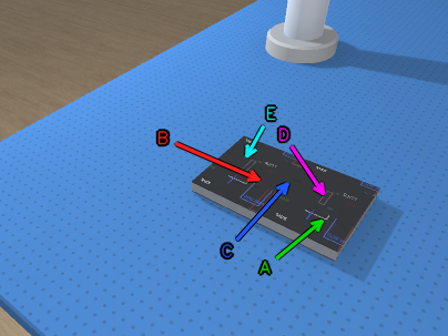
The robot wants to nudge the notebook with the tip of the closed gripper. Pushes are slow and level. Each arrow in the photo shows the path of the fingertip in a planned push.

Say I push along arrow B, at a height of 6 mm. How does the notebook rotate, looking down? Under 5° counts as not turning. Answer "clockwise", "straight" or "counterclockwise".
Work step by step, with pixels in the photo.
The push goes from (176, 144) to (258, 179).
In the photo, it goes mostly right.
The center of mass is at (282, 189).
The push's line passes through the center of mass.
Pushing right, through the center of mass, slides it with almost no turn.
Answer: straight
